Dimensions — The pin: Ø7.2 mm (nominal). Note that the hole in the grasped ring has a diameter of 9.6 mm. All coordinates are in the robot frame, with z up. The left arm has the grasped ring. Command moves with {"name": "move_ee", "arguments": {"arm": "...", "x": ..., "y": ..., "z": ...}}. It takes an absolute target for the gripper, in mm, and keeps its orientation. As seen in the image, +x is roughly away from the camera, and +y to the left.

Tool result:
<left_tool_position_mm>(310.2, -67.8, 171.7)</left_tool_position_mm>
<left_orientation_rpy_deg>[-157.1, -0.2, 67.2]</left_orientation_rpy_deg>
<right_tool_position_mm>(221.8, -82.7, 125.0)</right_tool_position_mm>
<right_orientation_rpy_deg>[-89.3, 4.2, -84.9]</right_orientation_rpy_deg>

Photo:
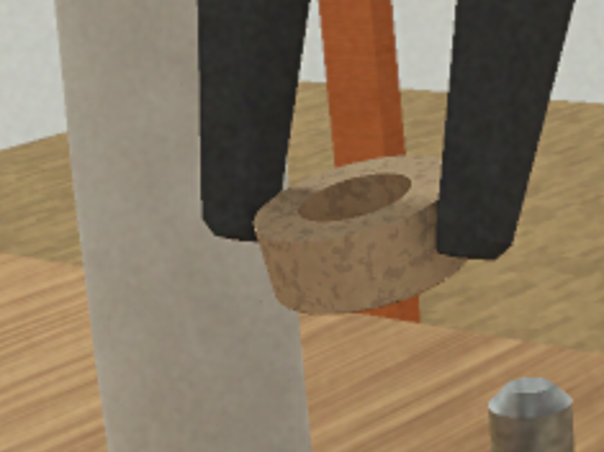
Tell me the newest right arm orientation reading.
[-89.3, 4.2, -84.9]
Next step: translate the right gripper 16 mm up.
{"name": "move_ee", "arguments": {"arm": "right", "x": 221.8, "y": -82.7, "z": 141.0}}
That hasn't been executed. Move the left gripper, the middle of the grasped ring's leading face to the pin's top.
{"name": "move_ee", "arguments": {"arm": "left", "x": 310.8, "y": -79.9, "z": 160.7}}
